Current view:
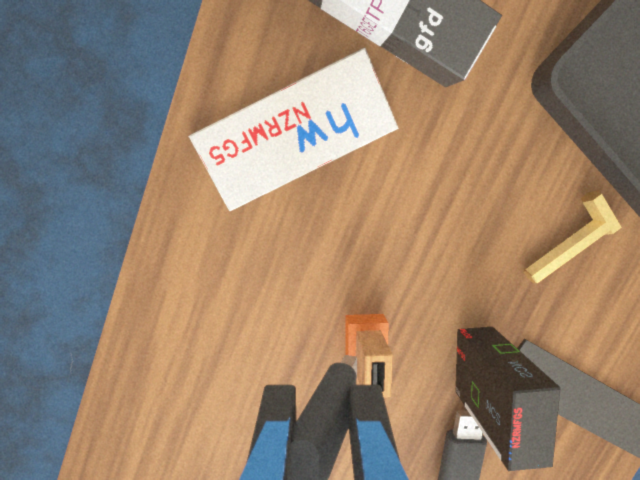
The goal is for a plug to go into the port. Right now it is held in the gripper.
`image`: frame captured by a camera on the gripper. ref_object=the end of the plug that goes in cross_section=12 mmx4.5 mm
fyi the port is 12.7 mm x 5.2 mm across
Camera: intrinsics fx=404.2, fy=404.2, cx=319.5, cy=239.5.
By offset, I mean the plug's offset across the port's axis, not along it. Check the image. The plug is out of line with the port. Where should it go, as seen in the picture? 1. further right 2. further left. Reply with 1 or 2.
1

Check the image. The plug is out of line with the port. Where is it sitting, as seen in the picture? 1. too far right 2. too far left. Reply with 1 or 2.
2

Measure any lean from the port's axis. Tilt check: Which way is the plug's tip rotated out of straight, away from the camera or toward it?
The tip is rotated 9° away from the camera.

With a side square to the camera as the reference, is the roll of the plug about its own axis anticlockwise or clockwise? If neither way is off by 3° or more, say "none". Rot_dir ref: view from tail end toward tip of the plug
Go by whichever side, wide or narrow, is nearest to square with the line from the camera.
anticlockwise

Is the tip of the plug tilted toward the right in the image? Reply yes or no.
yes

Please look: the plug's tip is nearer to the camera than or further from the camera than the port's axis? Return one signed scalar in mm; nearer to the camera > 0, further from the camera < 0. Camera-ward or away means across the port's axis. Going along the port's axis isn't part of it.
10.4
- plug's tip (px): (350, 371)
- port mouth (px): (377, 377)
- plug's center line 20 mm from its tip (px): (335, 402)
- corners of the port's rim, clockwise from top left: (371, 361), (385, 361), (384, 391), (370, 392)
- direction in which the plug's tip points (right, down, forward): [0.30, -0.17, 0.94]
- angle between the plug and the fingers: 18°
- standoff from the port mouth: 7.5 mm
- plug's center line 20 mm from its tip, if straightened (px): (359, 406)
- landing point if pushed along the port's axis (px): (347, 360)
